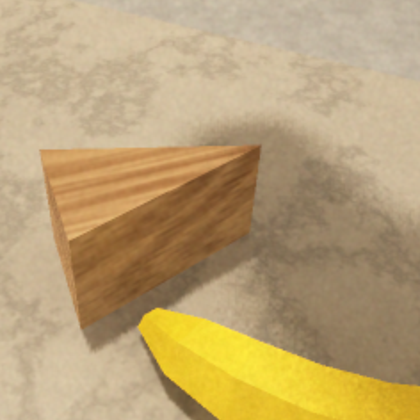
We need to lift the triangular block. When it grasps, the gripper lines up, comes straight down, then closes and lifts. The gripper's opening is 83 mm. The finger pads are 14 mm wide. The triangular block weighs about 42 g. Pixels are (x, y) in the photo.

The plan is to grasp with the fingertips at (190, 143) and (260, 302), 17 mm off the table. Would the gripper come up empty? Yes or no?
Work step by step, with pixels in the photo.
Way in: clear.
The fingers overlap it by 27 mm from their tips.
Width at the pads: 12 mm
Once gripped, the pads press on it about 15° from head-on.
Weight: about 42 g
Center of mass: (129, 222), 34 mm horizontally from the middle of where it's gripped
The pads can hold that.
Answer: No
